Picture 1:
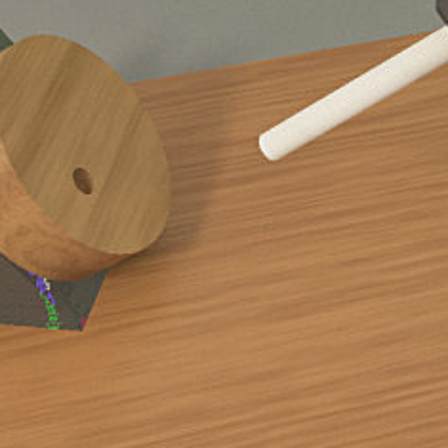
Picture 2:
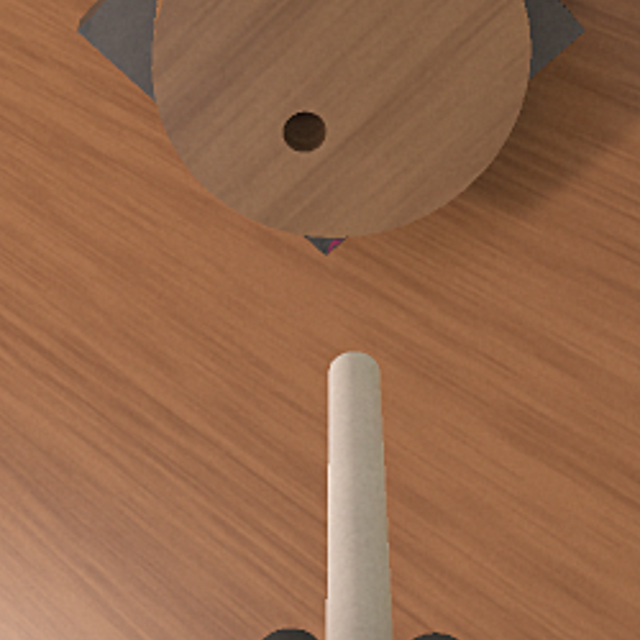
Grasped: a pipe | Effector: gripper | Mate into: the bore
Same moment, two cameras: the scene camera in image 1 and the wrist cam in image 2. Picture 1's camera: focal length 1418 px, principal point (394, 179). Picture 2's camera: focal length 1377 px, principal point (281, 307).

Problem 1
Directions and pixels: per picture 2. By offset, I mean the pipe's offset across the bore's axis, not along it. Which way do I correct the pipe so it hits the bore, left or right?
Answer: left

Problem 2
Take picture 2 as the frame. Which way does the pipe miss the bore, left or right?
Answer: right

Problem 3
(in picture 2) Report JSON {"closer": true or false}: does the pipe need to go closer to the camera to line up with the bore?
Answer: {"closer": true}

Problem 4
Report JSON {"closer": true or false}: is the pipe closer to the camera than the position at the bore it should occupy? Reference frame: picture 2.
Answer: {"closer": false}

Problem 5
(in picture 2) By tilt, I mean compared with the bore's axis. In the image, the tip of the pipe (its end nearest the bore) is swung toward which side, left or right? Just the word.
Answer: right

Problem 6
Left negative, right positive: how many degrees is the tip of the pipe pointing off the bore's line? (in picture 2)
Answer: 4°

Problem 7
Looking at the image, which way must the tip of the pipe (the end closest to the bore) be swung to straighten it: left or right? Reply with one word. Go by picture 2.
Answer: left
